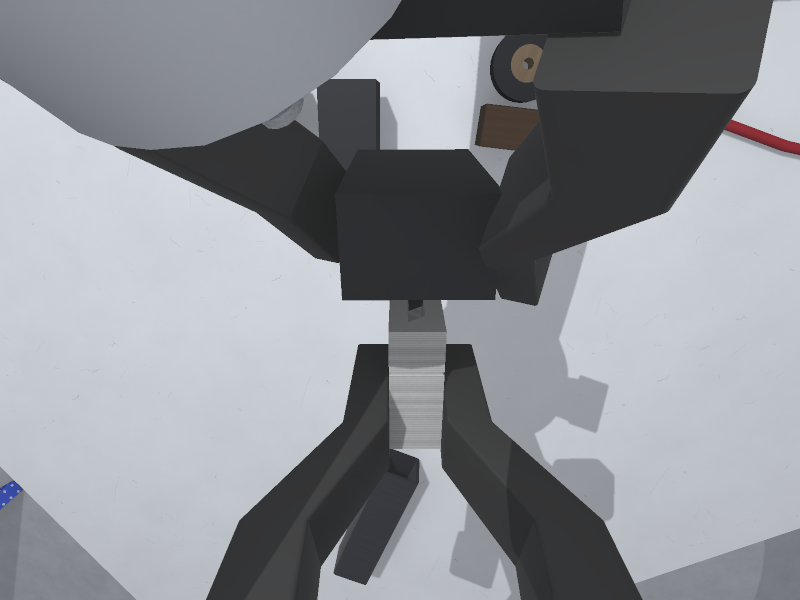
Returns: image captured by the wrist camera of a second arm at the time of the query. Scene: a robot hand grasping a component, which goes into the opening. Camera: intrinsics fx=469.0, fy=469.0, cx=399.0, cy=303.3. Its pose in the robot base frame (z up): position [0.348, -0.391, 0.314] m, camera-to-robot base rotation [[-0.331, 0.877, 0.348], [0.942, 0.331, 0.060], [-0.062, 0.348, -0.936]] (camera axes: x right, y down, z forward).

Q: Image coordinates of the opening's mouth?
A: (415, 300)

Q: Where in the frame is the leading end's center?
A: (414, 291)

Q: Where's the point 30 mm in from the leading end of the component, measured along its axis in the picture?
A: (415, 182)

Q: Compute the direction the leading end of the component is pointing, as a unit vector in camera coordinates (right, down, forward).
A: [0.00, 0.89, 0.45]

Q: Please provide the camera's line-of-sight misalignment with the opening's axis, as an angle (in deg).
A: 64°

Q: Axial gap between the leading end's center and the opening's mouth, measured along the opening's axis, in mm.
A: 3 mm

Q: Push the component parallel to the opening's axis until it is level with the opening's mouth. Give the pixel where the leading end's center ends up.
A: (414, 300)

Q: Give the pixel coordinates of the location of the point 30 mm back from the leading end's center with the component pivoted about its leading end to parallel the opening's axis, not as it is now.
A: (416, 182)

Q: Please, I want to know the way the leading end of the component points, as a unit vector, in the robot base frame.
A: [0.94, 0.33, -0.11]

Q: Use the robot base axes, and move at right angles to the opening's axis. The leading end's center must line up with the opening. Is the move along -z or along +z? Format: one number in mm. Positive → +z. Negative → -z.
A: 0

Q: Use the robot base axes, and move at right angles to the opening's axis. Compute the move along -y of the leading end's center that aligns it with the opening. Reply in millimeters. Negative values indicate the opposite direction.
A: 0

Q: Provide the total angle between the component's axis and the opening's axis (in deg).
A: 0°
